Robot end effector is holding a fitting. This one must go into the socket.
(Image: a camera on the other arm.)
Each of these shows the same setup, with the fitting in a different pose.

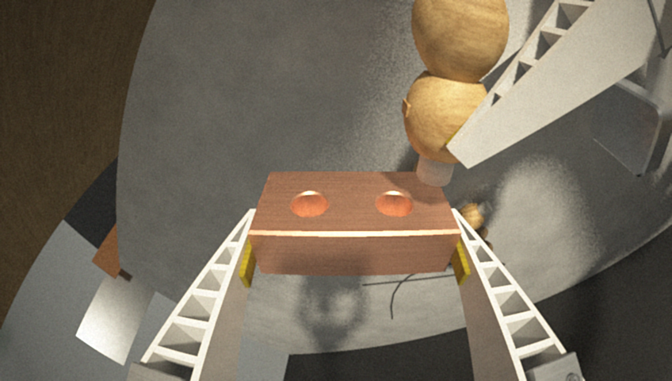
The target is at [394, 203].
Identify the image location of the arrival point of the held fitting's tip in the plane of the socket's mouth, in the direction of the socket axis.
[427, 199]

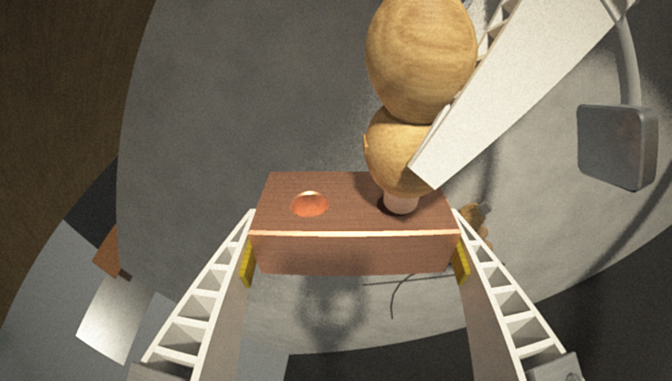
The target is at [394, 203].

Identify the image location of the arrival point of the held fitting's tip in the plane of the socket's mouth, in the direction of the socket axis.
[399, 203]

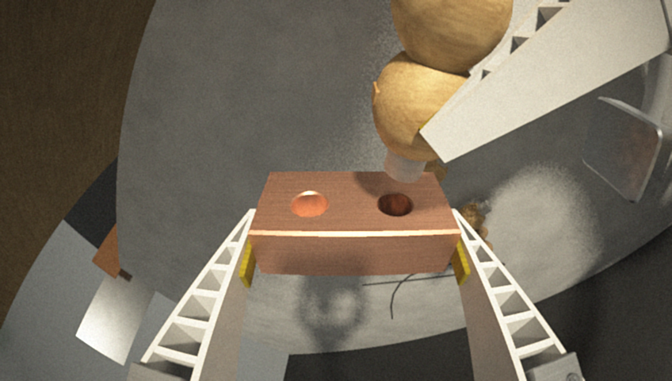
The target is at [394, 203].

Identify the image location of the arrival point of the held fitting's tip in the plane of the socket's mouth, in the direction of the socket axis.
[396, 208]

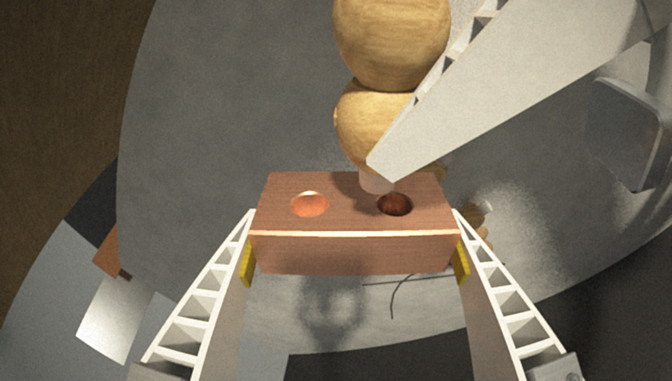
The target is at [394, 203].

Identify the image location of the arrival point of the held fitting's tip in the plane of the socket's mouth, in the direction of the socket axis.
[375, 202]

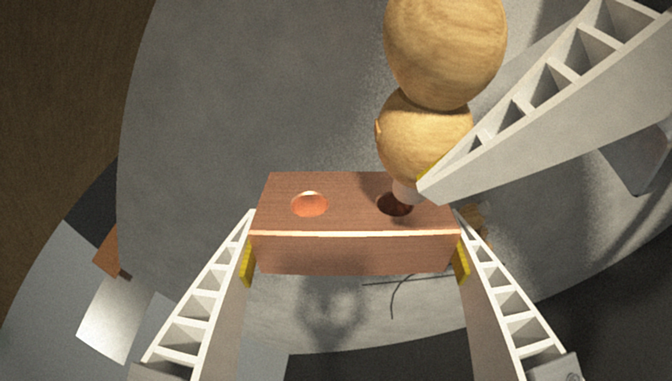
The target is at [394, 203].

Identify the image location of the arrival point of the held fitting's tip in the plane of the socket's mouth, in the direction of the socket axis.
[406, 208]

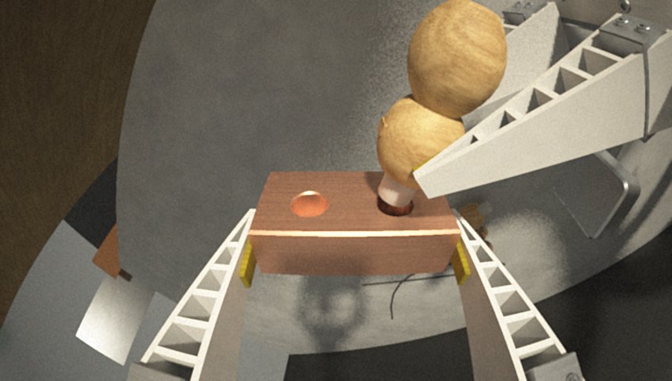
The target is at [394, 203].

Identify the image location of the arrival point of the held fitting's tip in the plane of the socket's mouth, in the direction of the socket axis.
[393, 199]
